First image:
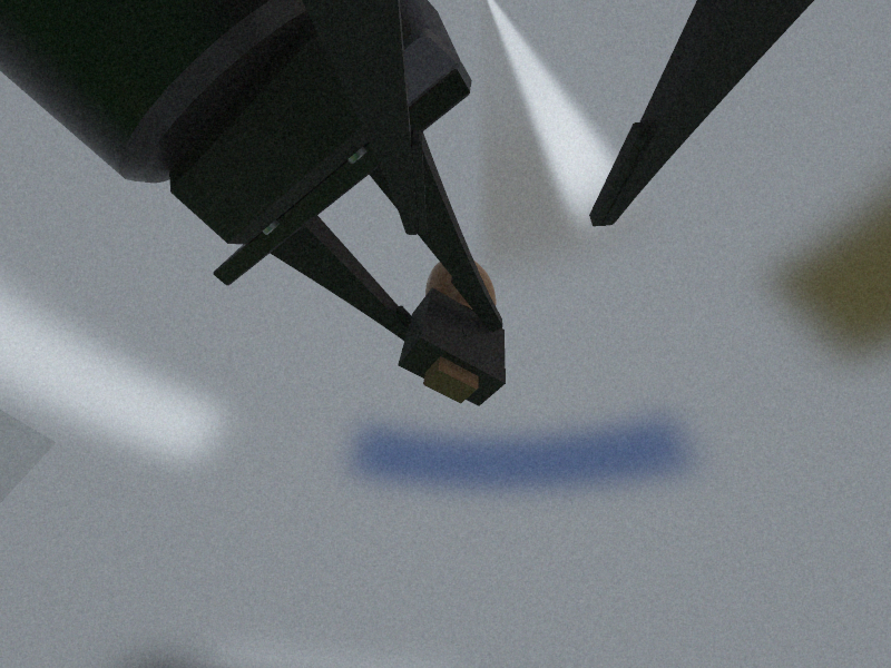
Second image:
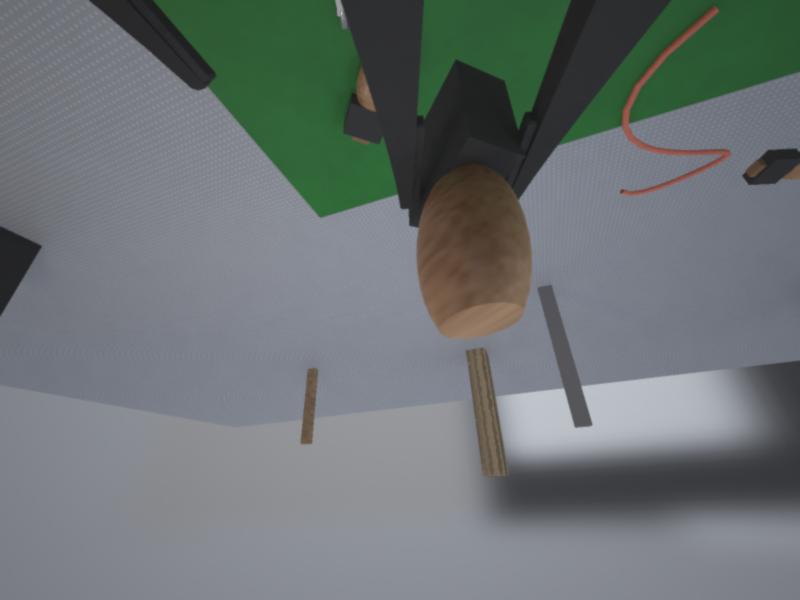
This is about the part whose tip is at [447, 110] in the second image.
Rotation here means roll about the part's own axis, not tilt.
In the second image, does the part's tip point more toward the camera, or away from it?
away
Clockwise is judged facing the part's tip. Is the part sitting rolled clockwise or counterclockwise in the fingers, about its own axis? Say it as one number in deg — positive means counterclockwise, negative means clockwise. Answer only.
21.7
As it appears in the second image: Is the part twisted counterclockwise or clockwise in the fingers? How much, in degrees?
clockwise, 21.7°
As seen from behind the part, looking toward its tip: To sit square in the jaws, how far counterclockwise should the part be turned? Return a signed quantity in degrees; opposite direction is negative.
21.7
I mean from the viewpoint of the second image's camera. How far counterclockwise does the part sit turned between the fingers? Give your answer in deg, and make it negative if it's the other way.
-21.7
